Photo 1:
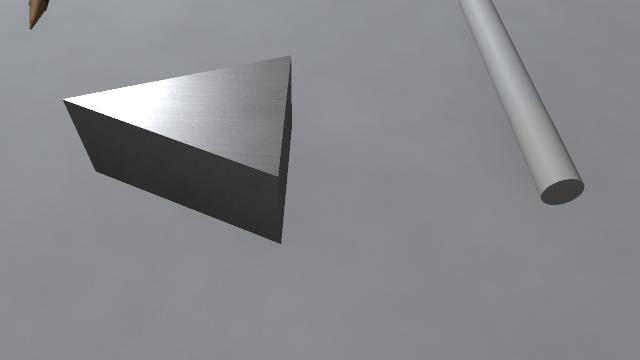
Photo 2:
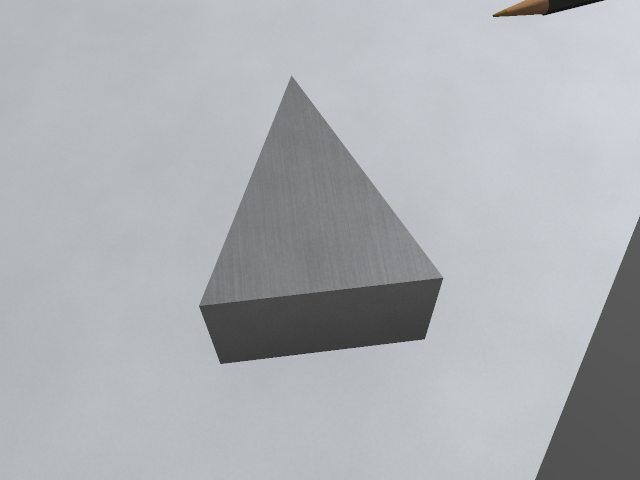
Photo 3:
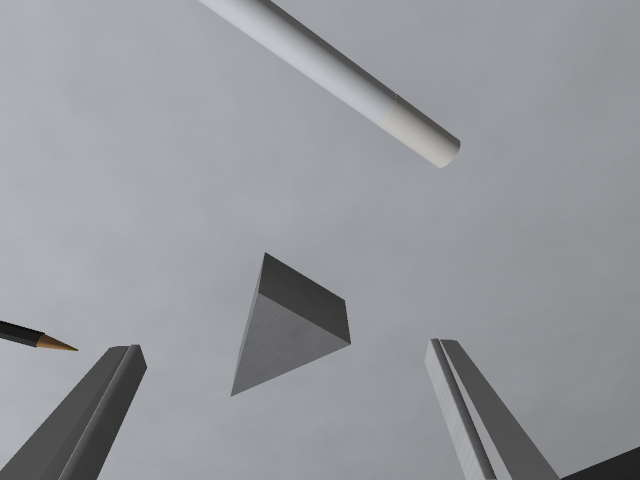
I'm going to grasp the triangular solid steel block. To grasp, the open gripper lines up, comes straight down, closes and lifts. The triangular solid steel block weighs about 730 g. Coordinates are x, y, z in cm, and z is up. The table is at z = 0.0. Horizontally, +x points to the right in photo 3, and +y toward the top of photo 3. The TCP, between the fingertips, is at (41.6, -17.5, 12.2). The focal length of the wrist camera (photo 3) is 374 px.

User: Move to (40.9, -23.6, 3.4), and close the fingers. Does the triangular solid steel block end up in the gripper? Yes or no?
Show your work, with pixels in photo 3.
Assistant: Open fingertips: (218, 309) and (350, 307)
Their height above the table: 3.4 cm
Way in: clear.
The fingers overlap it by 0.5 cm from their tips.
They meet a corner or a slope.
That's too steep for friction to hold.
Answer: No
